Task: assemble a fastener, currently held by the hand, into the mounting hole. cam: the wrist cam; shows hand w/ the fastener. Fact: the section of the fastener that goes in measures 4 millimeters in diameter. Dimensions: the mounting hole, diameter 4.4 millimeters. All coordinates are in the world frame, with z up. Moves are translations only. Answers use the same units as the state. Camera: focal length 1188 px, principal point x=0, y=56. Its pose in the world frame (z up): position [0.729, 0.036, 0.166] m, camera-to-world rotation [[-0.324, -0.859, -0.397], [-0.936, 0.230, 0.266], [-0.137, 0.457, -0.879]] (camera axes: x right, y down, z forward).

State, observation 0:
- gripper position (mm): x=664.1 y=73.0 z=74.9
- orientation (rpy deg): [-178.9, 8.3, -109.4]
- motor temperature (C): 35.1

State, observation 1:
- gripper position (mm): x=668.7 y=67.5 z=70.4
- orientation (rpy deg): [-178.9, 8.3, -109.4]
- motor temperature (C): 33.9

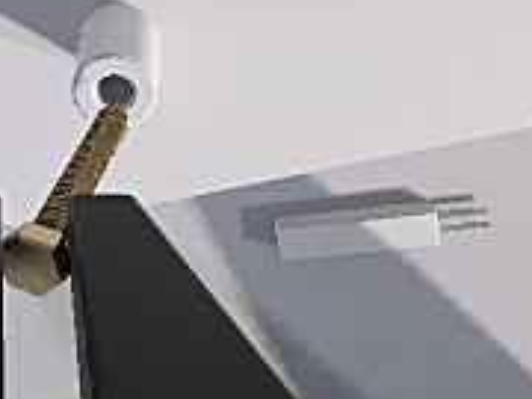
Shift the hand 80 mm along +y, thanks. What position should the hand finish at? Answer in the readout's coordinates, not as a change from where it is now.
x=668.7 y=147.5 z=70.4
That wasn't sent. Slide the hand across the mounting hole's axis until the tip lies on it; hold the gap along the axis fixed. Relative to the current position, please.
x=1.5 y=-0.2 z=0.0
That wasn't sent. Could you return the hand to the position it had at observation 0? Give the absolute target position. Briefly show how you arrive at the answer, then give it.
Now at x=668.7 y=67.5 z=70.4
Move by x=-4.6 y=5.5 z=4.5
x: 668.7 - 4.6 = 664.1
y: 67.5 + 5.5 = 73.0
z: 70.4 + 4.5 = 74.9
=> x=664.1 y=73.0 z=74.9
